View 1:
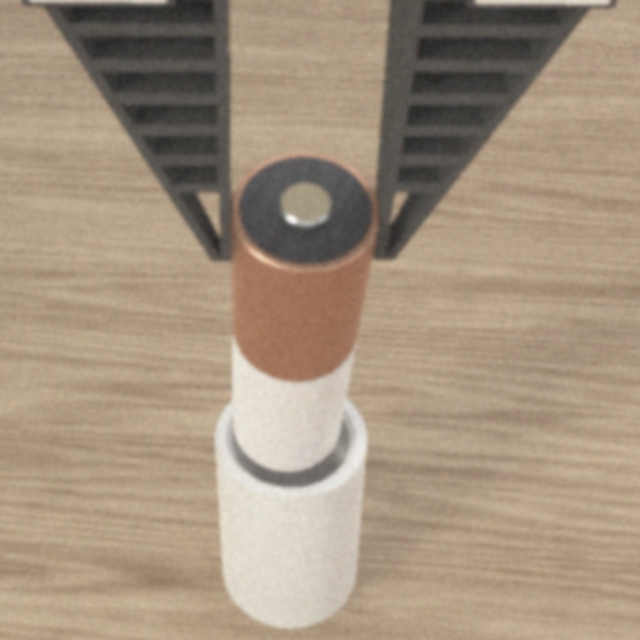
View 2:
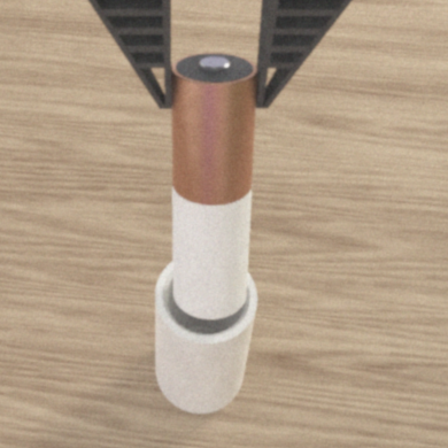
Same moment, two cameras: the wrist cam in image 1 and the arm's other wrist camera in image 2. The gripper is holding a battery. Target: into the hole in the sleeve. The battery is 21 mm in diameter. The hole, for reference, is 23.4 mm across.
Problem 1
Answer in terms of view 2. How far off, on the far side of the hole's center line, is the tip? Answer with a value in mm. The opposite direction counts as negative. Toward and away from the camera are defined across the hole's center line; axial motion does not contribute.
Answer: -1

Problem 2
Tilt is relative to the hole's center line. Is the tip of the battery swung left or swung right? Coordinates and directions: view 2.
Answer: It's swung right.

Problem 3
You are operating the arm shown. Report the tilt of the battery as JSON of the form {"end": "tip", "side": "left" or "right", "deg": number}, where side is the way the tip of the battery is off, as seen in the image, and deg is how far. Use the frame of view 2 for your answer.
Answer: {"end": "tip", "side": "right", "deg": 3}

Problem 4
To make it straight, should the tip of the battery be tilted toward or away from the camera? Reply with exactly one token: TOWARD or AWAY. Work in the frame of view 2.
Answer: AWAY

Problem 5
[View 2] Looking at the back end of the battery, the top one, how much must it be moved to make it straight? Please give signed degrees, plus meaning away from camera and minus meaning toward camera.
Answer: -16°
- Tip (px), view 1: [286, 421]
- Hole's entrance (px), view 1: [291, 435]
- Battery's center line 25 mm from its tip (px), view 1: [292, 360]
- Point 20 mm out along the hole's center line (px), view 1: [291, 364]
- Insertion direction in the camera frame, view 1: [0.00, 0.79, 0.61]
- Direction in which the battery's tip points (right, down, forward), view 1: [-0.03, 0.59, 0.80]
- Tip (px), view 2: [209, 292]
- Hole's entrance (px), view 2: [206, 294]
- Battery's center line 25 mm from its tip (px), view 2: [211, 220]
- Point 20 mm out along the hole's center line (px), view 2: [209, 253]
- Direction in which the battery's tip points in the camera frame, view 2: [-0.01, 0.92, 0.39]
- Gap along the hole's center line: 3 mm
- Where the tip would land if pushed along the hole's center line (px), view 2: [209, 298]
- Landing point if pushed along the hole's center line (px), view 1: [286, 430]
